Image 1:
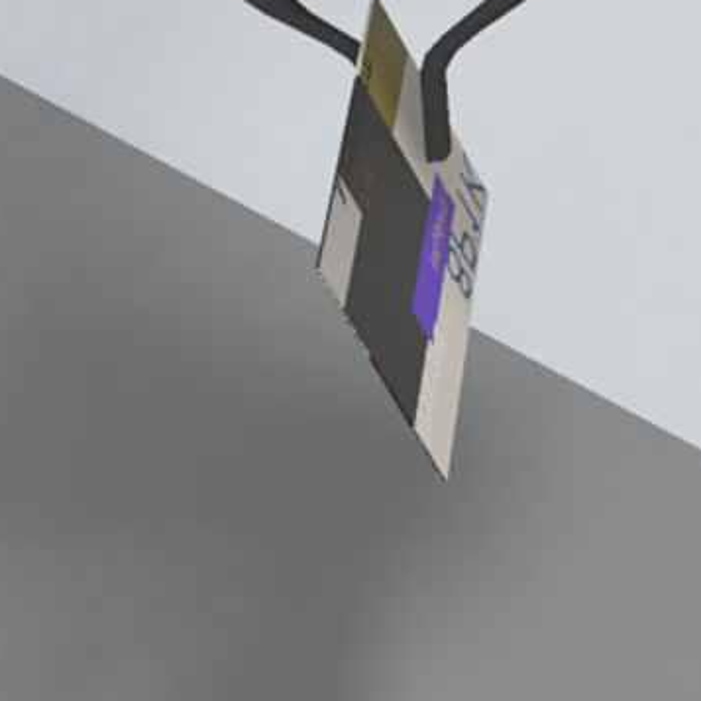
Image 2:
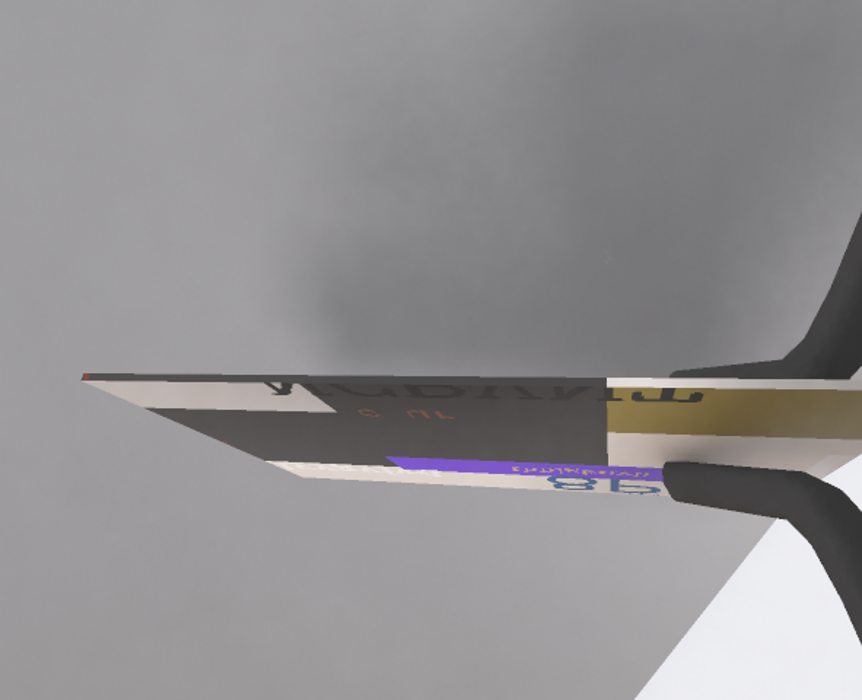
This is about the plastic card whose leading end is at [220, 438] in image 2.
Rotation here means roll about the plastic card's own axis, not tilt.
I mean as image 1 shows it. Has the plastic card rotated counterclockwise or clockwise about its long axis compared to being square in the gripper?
Counterclockwise
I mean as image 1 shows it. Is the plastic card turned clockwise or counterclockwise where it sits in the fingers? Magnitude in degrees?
15° counterclockwise
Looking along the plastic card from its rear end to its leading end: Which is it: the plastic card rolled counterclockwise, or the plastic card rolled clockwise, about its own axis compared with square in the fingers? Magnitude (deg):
15° clockwise
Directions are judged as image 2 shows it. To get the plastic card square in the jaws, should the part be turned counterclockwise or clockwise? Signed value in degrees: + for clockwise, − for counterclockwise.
-15
